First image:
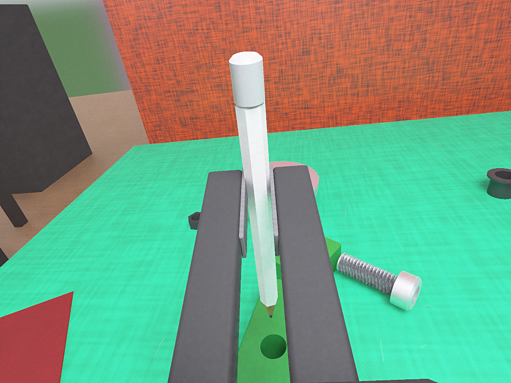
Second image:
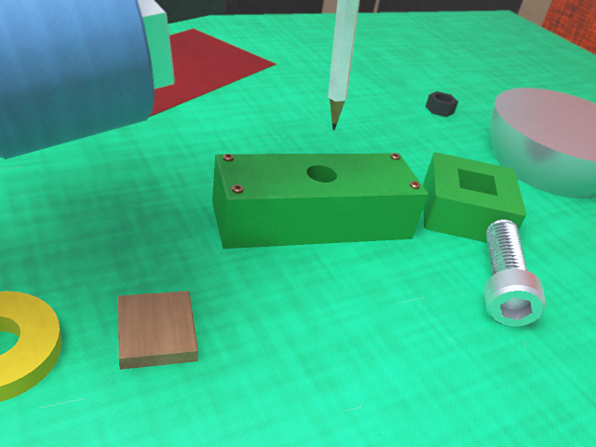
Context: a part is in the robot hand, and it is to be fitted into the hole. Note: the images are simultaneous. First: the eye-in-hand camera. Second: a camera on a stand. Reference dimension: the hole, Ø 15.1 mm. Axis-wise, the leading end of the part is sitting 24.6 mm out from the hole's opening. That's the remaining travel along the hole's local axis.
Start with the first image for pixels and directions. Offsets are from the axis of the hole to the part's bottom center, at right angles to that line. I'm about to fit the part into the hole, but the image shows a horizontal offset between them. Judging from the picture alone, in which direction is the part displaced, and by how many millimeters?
Right, 1 mm.

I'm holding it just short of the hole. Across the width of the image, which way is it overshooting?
To the right.

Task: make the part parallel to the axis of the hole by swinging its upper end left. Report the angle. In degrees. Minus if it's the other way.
+2

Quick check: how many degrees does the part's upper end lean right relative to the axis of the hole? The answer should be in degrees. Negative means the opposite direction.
+2

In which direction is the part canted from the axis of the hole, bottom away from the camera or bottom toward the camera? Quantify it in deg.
away, 9°

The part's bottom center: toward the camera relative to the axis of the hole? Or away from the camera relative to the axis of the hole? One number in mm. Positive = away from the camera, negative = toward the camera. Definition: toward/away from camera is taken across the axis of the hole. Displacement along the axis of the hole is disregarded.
0
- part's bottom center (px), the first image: (271, 317)
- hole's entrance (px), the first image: (273, 346)
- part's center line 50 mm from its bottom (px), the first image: (265, 257)
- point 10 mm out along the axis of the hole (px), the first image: (271, 335)
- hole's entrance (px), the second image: (321, 173)
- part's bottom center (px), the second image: (333, 130)
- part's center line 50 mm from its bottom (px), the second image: (345, 25)
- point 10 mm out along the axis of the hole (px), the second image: (325, 156)
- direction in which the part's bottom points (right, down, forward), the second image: [-0.05, 0.69, 0.72]
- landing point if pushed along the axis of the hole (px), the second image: (324, 174)
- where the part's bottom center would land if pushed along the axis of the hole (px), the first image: (275, 345)
